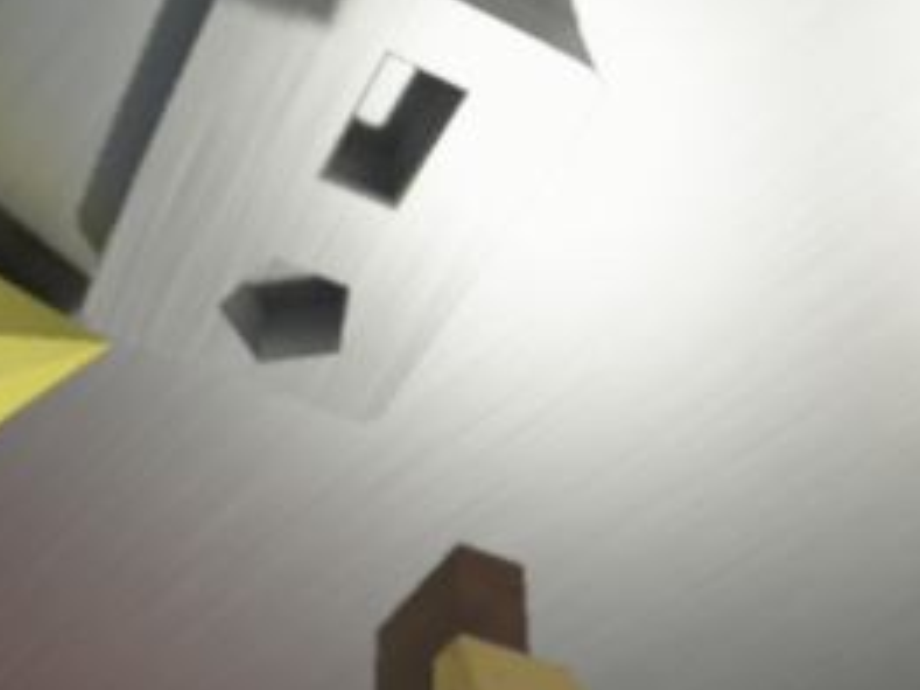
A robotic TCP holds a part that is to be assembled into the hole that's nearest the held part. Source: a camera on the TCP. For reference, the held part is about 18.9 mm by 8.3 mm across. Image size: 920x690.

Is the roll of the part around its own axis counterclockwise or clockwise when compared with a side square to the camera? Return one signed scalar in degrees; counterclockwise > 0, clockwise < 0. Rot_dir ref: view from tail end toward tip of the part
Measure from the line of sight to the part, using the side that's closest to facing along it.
-30
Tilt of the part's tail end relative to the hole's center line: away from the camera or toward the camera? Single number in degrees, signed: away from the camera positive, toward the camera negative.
4
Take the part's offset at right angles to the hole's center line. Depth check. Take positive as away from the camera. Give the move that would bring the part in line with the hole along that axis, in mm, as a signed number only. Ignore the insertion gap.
-13
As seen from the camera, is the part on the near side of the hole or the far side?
far
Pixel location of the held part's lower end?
(447, 594)
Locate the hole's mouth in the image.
(392, 133)
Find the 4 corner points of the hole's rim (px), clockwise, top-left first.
(389, 58), (463, 92), (394, 205), (323, 174)
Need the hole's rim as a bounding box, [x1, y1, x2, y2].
[323, 58, 463, 205]
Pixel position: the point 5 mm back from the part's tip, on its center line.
(447, 631)
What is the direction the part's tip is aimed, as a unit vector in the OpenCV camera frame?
[0.03, -0.80, 0.59]
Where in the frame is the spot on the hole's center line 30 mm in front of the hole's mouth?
(393, 232)
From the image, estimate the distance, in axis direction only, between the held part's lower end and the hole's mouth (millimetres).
84 mm
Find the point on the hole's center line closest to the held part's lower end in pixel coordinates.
(396, 514)
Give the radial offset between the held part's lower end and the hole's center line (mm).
14 mm
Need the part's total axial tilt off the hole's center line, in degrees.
4°
